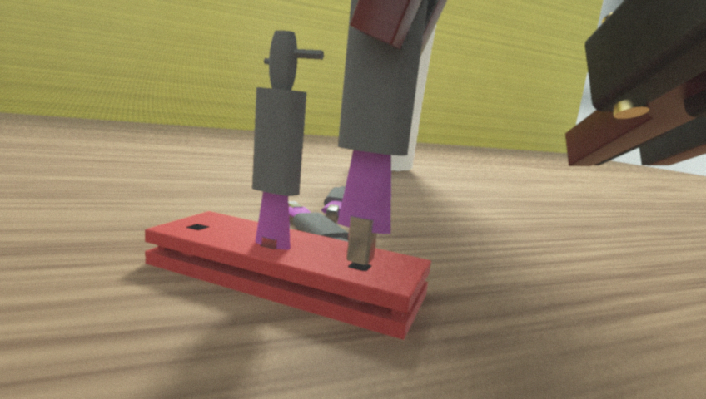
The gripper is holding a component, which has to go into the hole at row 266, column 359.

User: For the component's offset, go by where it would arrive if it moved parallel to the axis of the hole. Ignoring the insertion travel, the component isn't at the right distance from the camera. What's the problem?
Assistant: It's too close to the camera.

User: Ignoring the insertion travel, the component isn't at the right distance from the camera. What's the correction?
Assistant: Move it farther from the camera.

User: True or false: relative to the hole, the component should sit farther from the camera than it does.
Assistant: True
